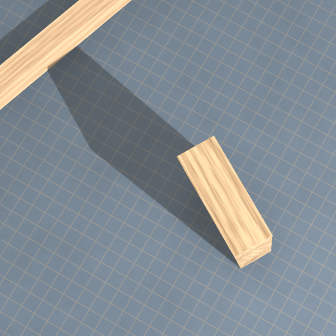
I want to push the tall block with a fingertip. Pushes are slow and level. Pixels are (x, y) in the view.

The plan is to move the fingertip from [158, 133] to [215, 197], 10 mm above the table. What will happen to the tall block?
It slides along with almost no turn.
